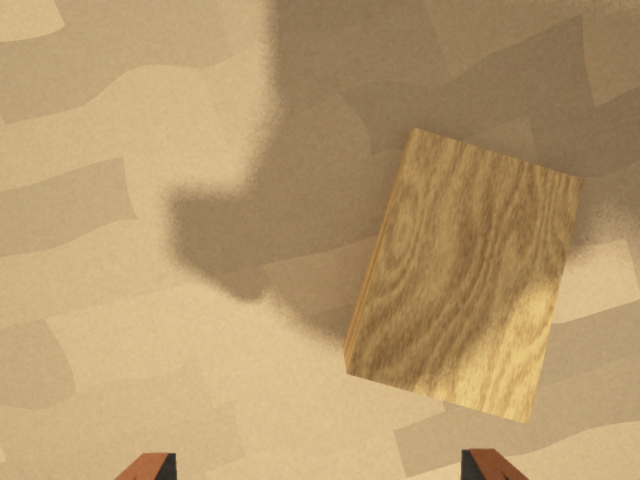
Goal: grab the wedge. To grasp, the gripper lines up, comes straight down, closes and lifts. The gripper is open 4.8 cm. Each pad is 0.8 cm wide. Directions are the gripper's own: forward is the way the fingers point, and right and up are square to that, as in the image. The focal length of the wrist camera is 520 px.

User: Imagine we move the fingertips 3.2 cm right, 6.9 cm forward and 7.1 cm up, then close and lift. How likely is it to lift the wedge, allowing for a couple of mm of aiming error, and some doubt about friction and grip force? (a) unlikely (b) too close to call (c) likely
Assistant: a

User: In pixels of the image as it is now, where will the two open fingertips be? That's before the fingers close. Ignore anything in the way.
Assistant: (344, 93) and (516, 91)
